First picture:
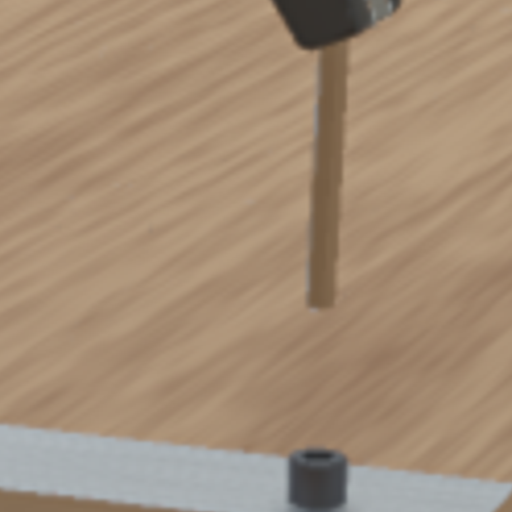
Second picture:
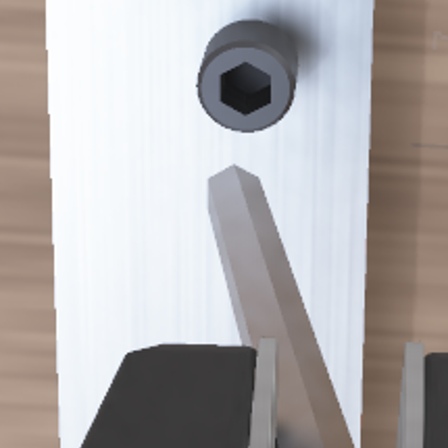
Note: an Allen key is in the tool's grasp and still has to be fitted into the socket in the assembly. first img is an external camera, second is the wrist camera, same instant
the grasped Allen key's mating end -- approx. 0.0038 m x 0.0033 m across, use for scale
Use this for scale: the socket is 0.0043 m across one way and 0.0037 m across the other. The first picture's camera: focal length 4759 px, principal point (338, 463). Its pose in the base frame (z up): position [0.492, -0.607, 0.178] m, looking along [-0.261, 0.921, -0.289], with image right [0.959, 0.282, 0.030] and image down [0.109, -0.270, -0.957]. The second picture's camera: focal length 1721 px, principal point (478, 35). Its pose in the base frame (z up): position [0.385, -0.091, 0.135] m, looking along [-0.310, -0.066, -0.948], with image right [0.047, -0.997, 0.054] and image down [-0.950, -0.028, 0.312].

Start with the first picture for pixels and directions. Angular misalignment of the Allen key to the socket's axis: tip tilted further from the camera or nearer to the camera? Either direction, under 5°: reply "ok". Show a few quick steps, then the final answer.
If it were straight, the Allen key would be seen about 75° from end-on
It's seen about 64° from end-on
Its back end leans 75 - 64 = 11° nearer to the camera, so its tip points further from the camera
=> Further
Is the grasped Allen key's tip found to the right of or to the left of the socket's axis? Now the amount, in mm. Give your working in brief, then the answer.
Tip at (319, 305), socket at (318, 455)
Gap along the axis ≈ 18.6 mm
Pushed straight in, it lands at (315, 456)
Its miss has a component of 3.0 px to the left
Scale that way ≈ 8.35 px/mm
Offset = 3.0 / 8.35 = 0.4 mm
=> 0.4 mm left
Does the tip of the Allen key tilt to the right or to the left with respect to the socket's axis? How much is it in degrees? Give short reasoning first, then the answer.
Tip at (319, 305)
30 mm back along its center line: (332, 70)
If it were straight, that would be at (327, 54)
The difference has a component of 5.7 px to the right
At about 8.61 px/mm, that's 5.7 / 8.61 = 0.7 mm
Its back end leans asin(0.7 / 30) = 1° that way, so its tip points to the left
=> 1° left
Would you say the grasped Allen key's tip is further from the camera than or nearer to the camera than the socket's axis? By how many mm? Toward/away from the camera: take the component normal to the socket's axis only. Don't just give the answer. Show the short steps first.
The first picture: tip at (319, 305), socket at (318, 455)
The second picture: tip at (232, 190), socket at (245, 88)
Let g be the gap along the axis, d the offset away from the first picture's camera, and s the offset to the right in the first picture
s ≈ -0.4 mm
In the first picture it looks 17.7 mm out along the axis: 0.96 g + 0.29 d = 17.7
In the second picture it looks 0.6 mm across the axis (right is positive): -0.89 d - 0.46 s = 0.6
Solving: g = 18.6 mm, d = -0.5 mm
=> 0.5 mm nearer
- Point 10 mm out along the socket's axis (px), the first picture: (320, 374)
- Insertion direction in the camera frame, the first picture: [-0.03, 0.96, 0.29]
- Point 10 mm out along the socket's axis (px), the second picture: (234, 138)
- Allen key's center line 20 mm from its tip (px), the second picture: (269, 313)
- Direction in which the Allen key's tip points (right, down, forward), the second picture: [-0.23, -0.24, 0.94]
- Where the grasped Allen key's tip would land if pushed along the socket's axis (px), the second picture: (252, 91)
